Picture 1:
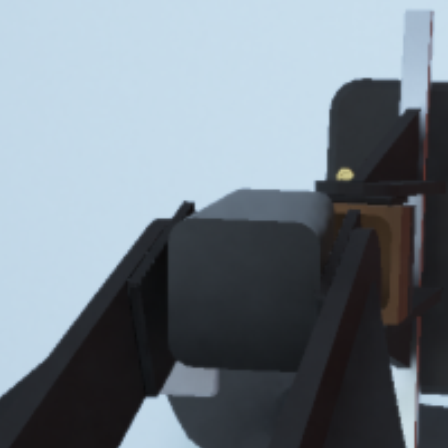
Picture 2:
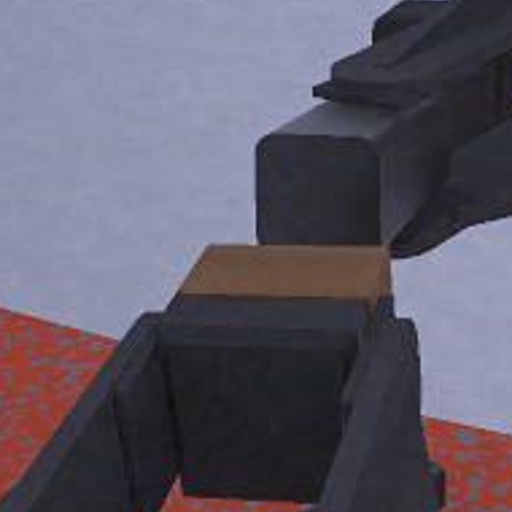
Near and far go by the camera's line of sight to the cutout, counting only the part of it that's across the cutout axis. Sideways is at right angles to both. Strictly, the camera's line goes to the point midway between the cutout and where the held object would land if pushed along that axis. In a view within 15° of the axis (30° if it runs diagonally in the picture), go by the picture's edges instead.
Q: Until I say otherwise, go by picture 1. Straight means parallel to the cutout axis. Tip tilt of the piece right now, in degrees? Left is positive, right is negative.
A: +9°

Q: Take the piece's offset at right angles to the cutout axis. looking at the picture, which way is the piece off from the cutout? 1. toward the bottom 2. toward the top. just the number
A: 2

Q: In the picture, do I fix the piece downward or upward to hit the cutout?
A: Fix it downward in the picture.

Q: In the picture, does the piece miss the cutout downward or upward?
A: It misses upward in the picture.

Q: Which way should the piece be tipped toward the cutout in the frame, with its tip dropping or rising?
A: dropping

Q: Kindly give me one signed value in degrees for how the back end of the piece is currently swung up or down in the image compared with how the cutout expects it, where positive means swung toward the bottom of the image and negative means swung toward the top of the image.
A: +3°

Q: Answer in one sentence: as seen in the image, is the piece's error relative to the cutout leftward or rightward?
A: Its error is leftward.

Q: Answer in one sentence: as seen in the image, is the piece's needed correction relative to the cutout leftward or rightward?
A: Its needed correction is rightward.
